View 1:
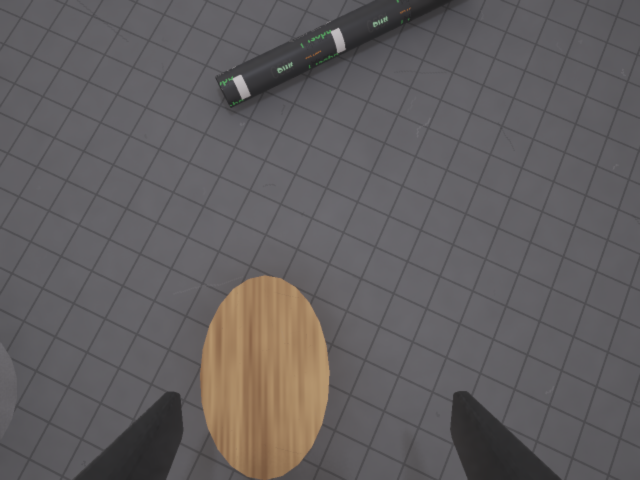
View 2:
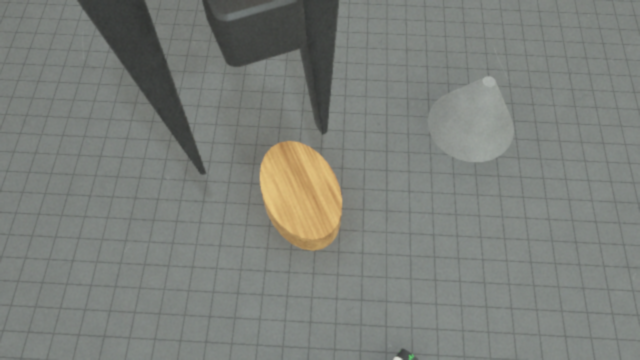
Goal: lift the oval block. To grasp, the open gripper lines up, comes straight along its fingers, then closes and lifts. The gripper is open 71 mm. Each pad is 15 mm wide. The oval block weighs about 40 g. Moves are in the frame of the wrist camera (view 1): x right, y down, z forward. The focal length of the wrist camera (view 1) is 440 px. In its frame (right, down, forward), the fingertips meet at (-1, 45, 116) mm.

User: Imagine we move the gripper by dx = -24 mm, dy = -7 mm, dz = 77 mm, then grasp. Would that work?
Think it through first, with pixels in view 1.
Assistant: Open fingertips: (181, 328) and (344, 328)
Their height above the table: 9 mm
Way in: clear.
The fingers overlap it by 17 mm from their tips.
Width at the pads: 51 mm
Once gripped, the pads press on it about 5° from head-on.
Weight: about 40 g
Center of mass: (267, 370)
The pads can hold that.
Answer: Yes.
